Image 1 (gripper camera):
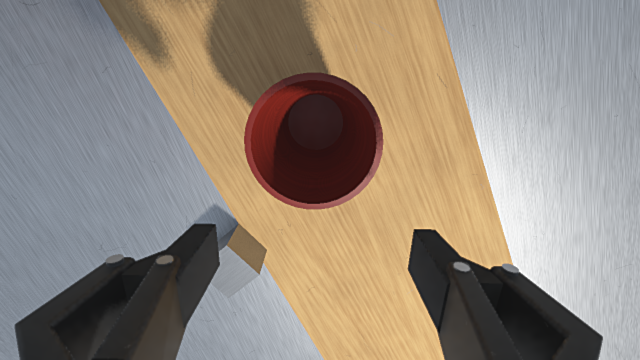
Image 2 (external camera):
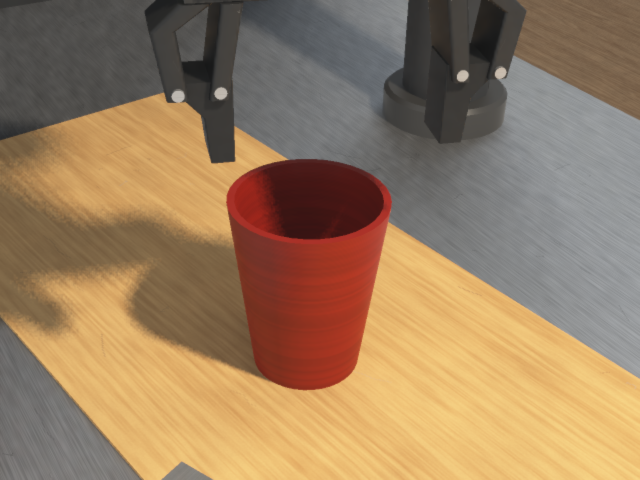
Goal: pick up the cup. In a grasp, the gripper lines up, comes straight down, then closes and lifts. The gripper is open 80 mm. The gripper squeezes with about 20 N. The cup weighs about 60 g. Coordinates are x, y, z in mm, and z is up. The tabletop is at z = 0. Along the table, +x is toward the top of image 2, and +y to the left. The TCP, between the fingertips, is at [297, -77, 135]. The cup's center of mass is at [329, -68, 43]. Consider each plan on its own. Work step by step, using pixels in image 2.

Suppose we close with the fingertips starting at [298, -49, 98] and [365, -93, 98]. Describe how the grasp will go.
Open fingertips: [261, 219] and [362, 145]
Their height above the table: 98 mm
Way in: clear.
Between the pads: nothing. They close 8 mm short of it.
Answer: The fingers miss it, and close on air.

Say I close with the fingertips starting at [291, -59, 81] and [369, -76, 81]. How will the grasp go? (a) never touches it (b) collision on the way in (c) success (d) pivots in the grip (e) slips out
Open fingertips: [286, 263] and [326, 172]
Their height above the table: 81 mm
Way in: clear.
The fingers overlap it by 9 mm from their tips.
Width at the pads: 71 mm
Once gripped, the pads press on it head-on.
Weight: about 60 g
Center of mass: [307, 284], 2 mm horizontally from the middle of where it's gripped
The pads can hold that.
Answer: c
